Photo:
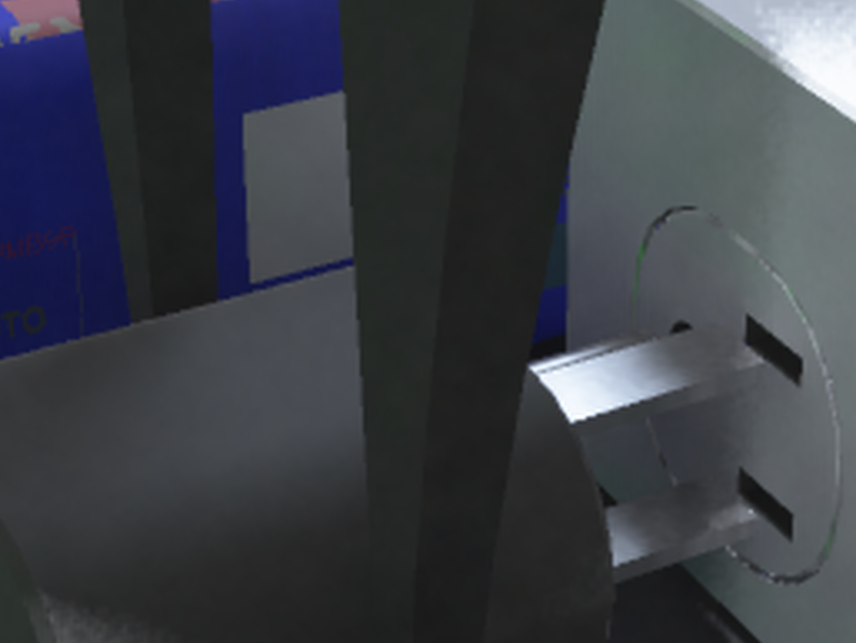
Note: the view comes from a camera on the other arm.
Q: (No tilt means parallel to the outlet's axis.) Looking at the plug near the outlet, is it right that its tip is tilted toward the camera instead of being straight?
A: No
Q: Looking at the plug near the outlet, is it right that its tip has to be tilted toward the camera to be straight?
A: Yes
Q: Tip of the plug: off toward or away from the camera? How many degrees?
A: Away, 2°
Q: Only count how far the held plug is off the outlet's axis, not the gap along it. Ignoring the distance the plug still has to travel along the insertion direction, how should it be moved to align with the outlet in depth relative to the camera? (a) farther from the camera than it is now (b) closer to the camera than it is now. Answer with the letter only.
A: b
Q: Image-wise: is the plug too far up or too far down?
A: Too far up
